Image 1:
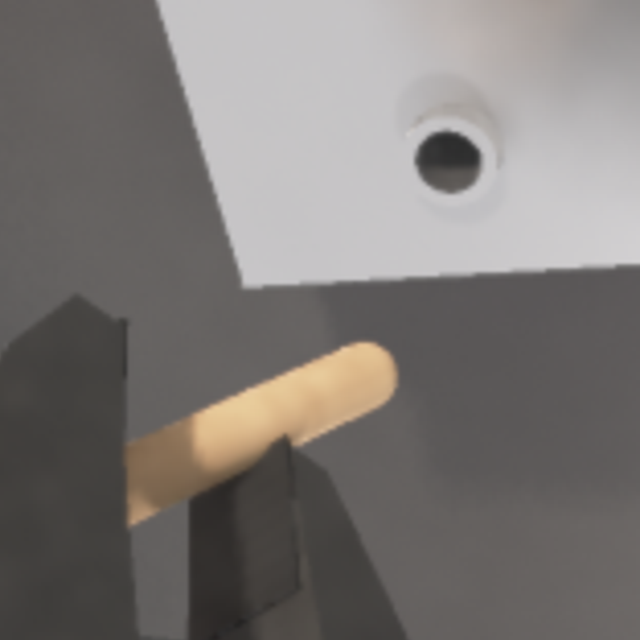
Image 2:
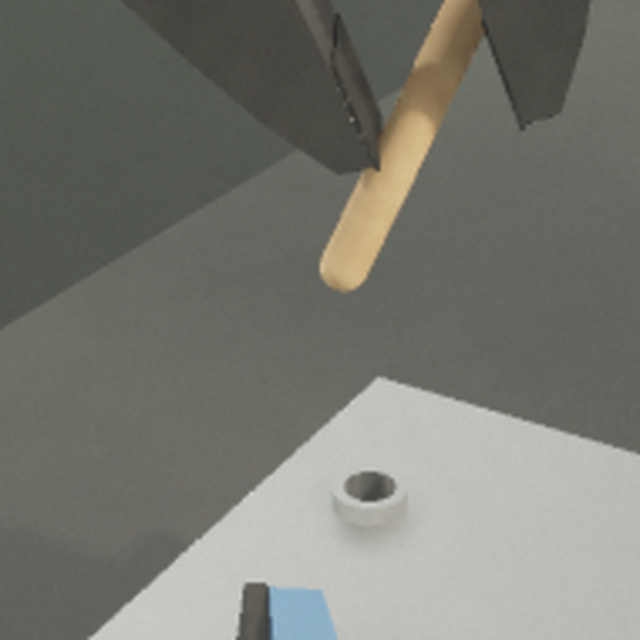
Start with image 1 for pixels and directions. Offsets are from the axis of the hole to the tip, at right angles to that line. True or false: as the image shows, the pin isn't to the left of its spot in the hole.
True
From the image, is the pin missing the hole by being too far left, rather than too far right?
No
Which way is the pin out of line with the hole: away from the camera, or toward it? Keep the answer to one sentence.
It is out of line away from the camera.
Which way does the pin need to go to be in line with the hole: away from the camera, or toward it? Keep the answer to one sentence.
It needs to go toward the camera.
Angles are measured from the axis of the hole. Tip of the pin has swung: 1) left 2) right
2
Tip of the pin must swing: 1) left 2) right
1
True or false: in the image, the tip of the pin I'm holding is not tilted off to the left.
True
